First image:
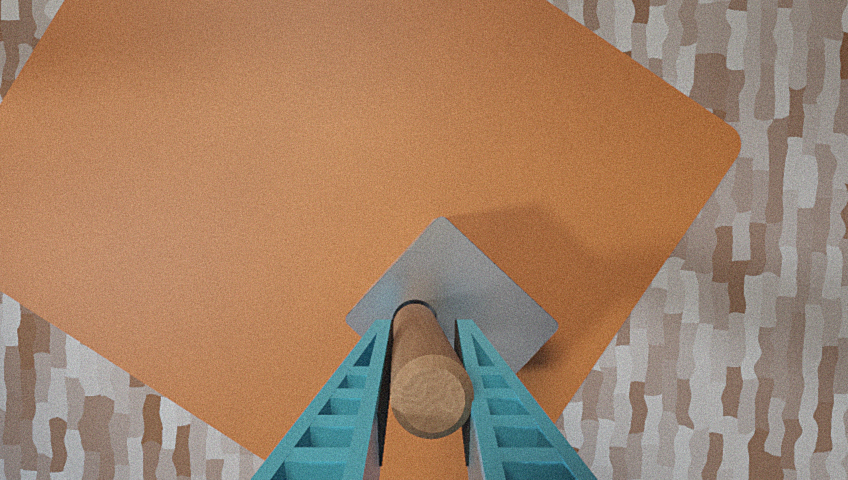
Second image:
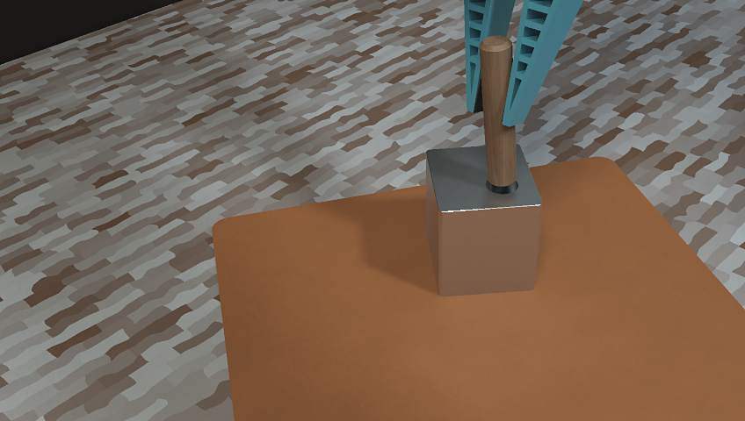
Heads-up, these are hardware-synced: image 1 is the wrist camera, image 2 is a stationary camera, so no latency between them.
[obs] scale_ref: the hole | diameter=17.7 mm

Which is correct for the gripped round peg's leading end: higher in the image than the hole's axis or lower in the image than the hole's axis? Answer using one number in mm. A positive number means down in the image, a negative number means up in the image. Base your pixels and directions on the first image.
0.1

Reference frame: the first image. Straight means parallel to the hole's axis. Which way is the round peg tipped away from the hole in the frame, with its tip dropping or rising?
dropping

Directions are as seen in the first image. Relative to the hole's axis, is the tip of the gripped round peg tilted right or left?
left

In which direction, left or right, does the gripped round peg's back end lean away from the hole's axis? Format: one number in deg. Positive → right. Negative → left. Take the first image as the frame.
3.6
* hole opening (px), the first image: (415, 322)
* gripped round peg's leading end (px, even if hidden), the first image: (414, 324)
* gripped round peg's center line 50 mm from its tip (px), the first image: (422, 357)
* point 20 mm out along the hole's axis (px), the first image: (413, 336)
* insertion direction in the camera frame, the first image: [0.00, -0.04, 1.00]
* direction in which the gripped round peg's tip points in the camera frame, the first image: [-0.06, 0.02, 1.00]
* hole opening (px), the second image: (501, 184)
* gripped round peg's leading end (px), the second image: (502, 180)
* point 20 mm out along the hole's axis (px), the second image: (503, 153)
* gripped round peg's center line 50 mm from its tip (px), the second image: (498, 99)
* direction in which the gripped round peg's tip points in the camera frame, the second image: [0.13, 0.80, 0.58]
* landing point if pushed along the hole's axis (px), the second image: (502, 184)
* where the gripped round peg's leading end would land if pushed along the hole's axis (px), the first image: (414, 322)

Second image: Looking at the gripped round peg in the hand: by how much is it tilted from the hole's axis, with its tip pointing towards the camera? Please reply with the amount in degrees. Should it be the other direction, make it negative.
-0.9

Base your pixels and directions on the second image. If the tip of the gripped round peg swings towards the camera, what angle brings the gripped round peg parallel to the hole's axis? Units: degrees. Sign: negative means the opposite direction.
0.9
